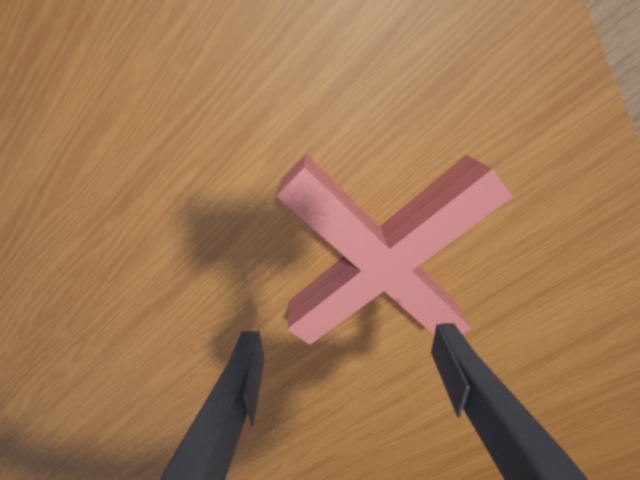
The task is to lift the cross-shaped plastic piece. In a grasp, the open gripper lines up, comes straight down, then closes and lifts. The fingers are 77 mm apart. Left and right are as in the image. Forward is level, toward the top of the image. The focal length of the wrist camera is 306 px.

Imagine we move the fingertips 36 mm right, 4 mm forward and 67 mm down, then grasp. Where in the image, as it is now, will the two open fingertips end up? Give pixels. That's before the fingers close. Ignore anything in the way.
(334, 257) and (455, 252)

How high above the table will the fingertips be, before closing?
10 mm

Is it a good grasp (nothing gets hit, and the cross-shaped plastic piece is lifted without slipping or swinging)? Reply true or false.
true

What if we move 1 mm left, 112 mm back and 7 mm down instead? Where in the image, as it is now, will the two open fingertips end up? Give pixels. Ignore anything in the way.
(278, 458) and (396, 454)

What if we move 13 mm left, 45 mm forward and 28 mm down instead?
(233, 227) and (401, 220)

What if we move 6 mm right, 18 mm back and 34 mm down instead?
(284, 321) and (417, 316)

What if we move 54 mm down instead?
(275, 274) and (402, 269)

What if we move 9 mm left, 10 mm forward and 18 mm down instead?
(247, 303) and (405, 296)

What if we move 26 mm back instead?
(267, 383) and (423, 377)

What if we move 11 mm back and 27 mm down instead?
(271, 319) and (412, 314)

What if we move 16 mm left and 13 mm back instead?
(231, 365) and (394, 358)
